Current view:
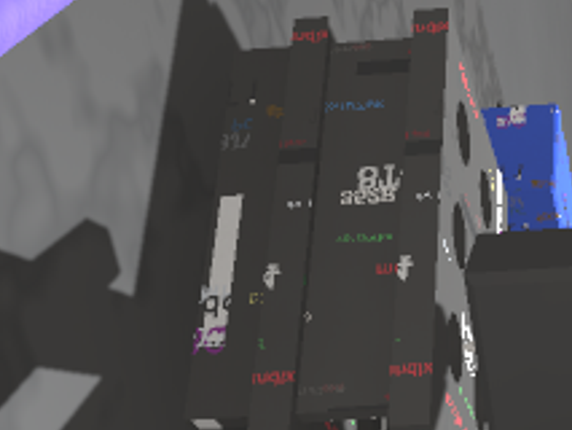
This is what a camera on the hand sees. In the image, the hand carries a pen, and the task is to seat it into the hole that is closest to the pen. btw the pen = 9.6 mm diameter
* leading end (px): (463, 347)
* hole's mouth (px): (455, 347)
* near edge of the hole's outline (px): (448, 348)
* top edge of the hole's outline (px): (453, 312)
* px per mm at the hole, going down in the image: 7.1
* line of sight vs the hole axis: 79 degrees
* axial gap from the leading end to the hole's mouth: 1.2 mm
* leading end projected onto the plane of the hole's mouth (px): (455, 347)
